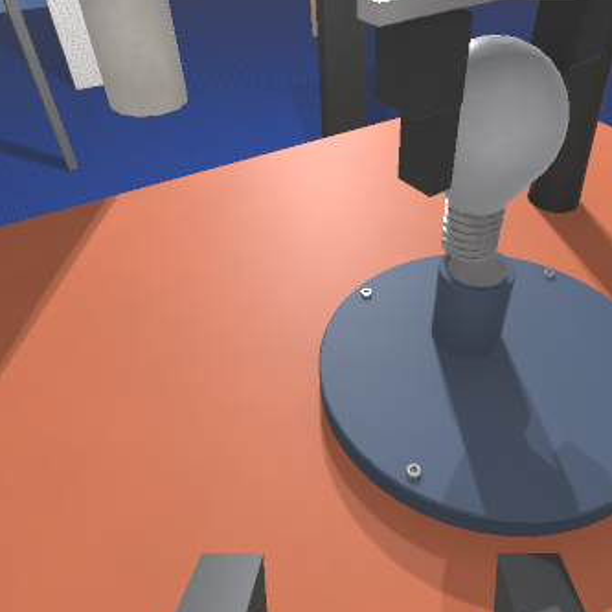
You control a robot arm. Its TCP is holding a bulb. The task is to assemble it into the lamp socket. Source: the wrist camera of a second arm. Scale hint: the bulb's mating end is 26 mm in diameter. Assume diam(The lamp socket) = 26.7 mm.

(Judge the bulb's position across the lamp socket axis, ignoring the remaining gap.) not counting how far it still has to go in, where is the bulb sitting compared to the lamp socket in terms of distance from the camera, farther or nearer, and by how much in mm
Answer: farther, 10.1 mm
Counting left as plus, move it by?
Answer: -5.2 mm
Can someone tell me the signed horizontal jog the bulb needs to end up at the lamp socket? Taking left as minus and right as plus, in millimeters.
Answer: +5.2 mm
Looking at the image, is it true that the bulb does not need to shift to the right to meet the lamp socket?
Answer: No
